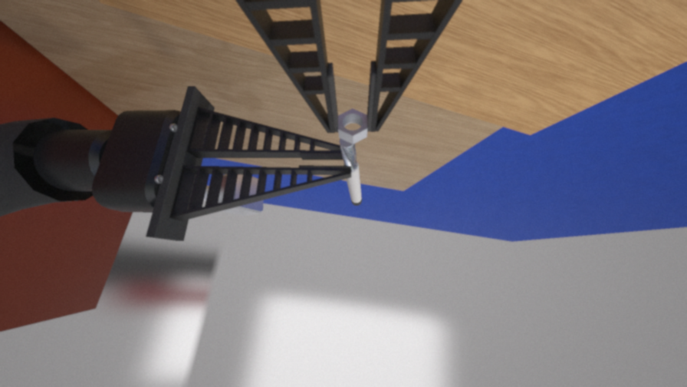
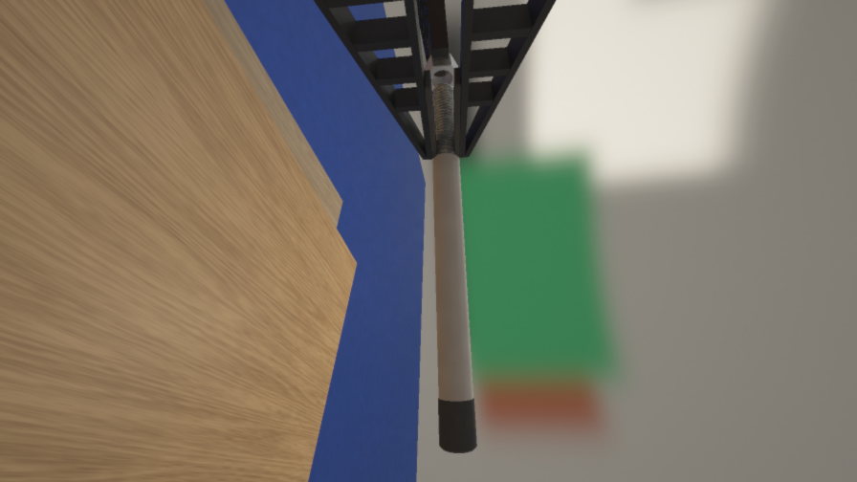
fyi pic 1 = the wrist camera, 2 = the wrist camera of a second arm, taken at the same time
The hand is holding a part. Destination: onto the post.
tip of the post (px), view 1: [346, 140]
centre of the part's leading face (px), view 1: [352, 130]
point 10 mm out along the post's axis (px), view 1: [345, 130]
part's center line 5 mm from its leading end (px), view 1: [352, 124]
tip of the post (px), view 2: [442, 90]
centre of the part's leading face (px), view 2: [442, 79]
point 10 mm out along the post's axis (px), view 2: [442, 70]
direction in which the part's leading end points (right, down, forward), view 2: [0.08, 0.93, -0.37]
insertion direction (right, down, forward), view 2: [0.02, 0.95, -0.32]
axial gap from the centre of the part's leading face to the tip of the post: 9.0 mm
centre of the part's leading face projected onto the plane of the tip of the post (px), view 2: [442, 96]
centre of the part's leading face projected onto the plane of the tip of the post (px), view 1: [353, 140]

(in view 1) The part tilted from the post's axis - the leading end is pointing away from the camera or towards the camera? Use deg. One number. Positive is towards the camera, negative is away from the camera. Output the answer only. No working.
4

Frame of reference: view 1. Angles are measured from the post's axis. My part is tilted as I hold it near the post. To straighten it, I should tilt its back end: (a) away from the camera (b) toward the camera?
b

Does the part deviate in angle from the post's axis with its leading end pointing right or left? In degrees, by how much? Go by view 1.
left, 3°

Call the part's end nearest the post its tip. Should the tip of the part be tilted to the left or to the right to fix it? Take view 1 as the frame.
The tip should be tilted to the right.

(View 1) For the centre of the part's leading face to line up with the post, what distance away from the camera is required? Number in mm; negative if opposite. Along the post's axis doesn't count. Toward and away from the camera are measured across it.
0.4
